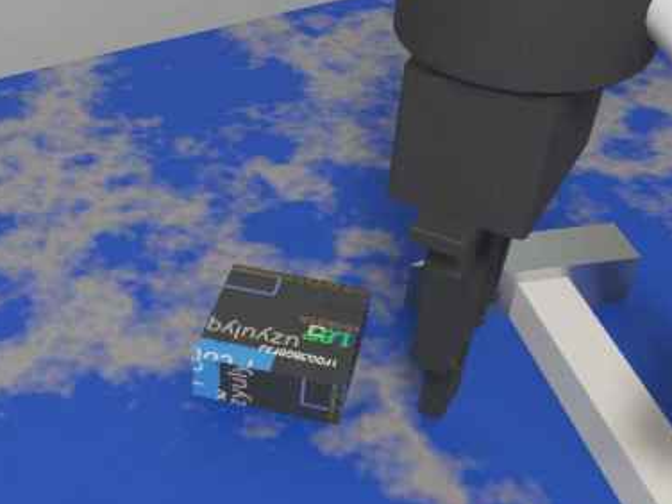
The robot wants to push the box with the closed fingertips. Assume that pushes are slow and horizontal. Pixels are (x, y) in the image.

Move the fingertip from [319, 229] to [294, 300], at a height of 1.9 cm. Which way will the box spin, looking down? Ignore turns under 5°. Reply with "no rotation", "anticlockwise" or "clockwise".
no rotation

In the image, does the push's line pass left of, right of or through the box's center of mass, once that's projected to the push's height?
Through it
